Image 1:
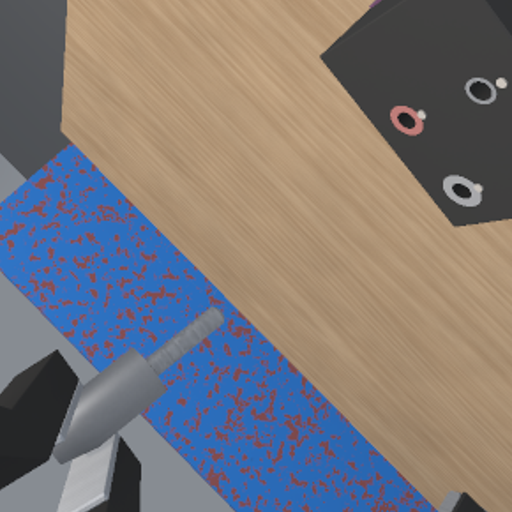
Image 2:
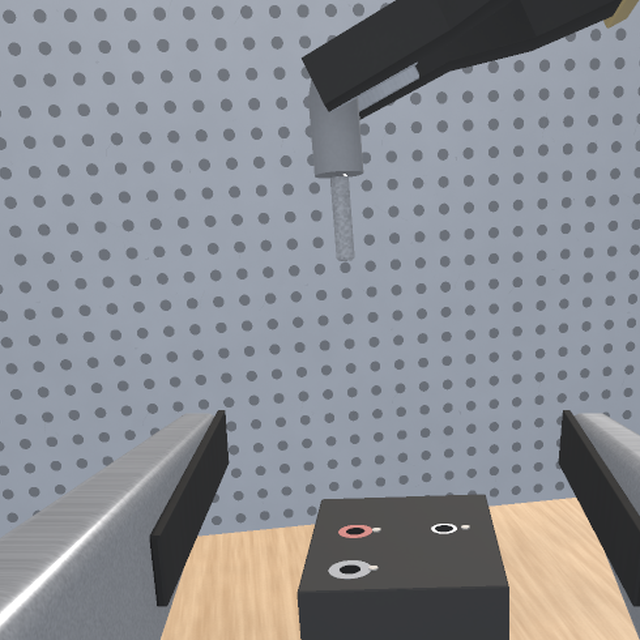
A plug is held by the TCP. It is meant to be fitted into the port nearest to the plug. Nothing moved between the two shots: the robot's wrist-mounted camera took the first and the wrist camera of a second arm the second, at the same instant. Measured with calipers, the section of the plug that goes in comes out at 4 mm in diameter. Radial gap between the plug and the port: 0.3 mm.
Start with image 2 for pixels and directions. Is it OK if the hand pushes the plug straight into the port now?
Not yet. Swing the plug's rear end 7° towards the camera, pivoting on its tip. Move the plug 1 mm left and 1 mm towards the camera. Then slide it straight in.
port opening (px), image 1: (406, 120)
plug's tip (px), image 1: (219, 312)
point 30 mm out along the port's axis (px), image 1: (325, 206)
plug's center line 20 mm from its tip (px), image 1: (140, 376)
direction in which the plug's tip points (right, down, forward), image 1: [0.78, -0.57, 0.26]
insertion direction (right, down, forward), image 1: [0.69, -0.67, 0.27]
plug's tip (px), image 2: (345, 260)
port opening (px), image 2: (355, 531)
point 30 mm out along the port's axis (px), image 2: (348, 410)
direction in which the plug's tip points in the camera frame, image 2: [0.07, 0.98, 0.19]
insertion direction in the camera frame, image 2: [0.04, 0.95, 0.32]
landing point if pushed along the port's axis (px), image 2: (360, 529)
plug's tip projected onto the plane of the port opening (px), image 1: (407, 115)
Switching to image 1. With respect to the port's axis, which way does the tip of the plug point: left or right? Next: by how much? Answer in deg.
7° right
